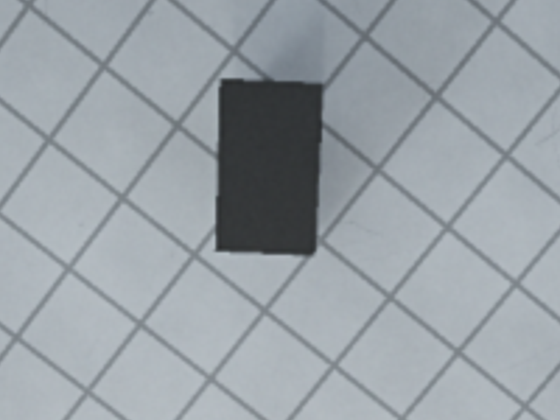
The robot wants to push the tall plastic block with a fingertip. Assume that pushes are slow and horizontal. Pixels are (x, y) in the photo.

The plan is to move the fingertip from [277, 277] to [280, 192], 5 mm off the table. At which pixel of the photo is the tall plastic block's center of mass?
[275, 168]

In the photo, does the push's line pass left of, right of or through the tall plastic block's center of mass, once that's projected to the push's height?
Through it

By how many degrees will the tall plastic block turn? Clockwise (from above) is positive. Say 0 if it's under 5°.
0
